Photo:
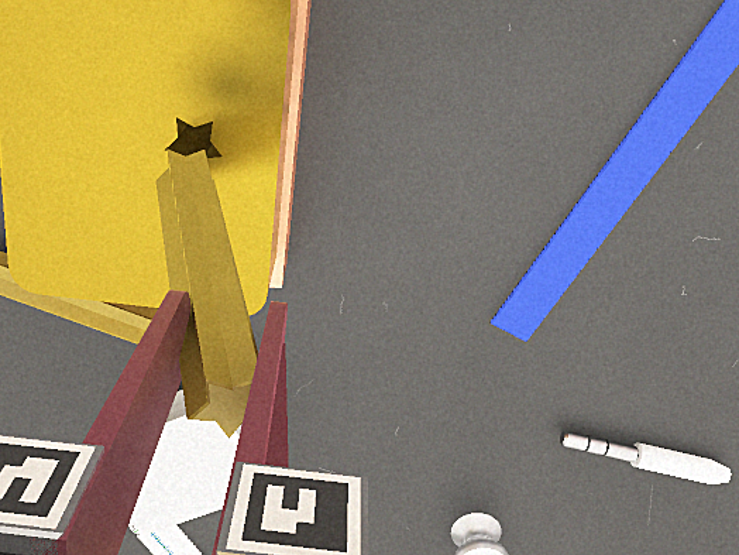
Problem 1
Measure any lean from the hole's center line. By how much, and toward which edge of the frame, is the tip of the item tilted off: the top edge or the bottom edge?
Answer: 10° toward the top edge

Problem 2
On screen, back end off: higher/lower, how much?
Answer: Lower, 10°

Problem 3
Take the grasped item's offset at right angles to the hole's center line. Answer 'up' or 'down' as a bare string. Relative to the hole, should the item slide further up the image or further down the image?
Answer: up

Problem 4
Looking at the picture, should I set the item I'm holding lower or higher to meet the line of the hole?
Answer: higher

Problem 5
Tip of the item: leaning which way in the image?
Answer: Left
